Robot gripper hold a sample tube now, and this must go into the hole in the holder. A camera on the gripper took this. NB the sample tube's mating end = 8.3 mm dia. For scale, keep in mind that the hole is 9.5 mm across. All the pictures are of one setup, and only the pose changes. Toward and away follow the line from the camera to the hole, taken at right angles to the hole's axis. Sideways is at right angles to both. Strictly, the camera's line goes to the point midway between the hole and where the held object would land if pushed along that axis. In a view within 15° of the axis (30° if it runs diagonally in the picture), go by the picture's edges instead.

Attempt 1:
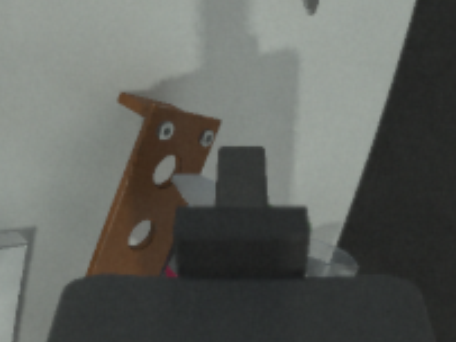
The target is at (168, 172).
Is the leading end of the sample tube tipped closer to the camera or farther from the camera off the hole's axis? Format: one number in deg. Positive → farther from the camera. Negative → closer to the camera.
-3
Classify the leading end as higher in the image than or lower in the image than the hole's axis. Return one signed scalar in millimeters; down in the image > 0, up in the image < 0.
+0.6
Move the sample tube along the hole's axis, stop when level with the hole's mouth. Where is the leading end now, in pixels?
(171, 176)

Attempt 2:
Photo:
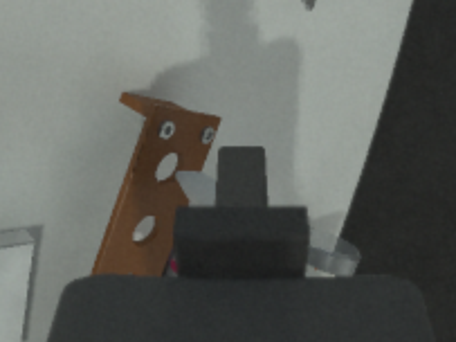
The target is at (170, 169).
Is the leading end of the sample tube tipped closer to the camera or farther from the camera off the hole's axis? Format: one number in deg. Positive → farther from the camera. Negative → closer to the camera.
0
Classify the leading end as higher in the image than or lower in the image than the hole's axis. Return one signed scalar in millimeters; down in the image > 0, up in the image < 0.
0.0
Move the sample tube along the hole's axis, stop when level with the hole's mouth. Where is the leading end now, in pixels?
(170, 169)

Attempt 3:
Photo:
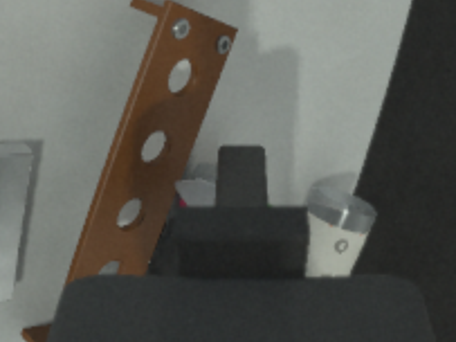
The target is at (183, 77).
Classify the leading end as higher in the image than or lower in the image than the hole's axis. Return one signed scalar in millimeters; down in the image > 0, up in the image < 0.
+25.7
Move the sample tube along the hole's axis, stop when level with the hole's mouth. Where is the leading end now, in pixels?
(171, 180)

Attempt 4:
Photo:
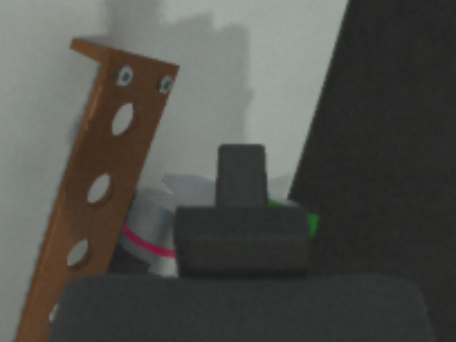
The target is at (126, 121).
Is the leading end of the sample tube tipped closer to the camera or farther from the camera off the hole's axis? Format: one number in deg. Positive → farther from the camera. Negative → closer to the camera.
-19
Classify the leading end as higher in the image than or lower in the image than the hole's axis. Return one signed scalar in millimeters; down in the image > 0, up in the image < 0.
+8.1
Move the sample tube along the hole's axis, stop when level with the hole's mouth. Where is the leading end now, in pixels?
(130, 158)

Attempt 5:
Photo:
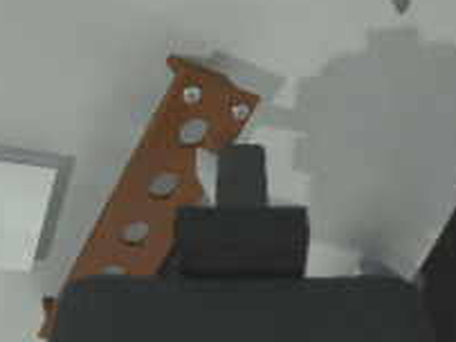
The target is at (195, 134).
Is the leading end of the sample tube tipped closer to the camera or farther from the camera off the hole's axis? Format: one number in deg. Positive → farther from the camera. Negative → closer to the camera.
-6
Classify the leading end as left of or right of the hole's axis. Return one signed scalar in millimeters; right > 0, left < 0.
-1.6
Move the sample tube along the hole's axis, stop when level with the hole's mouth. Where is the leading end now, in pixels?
(189, 135)

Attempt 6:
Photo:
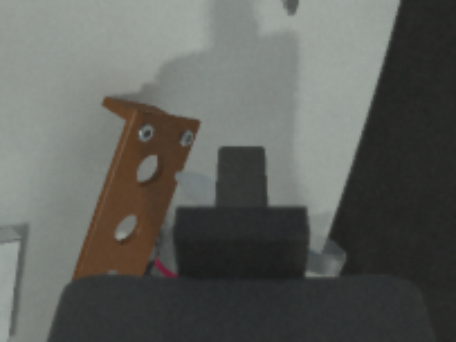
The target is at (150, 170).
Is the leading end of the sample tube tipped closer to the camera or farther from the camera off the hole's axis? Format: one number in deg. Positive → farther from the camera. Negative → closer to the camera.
0
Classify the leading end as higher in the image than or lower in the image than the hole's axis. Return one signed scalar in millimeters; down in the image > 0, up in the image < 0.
-3.0
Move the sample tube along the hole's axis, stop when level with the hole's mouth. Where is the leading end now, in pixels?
(152, 159)
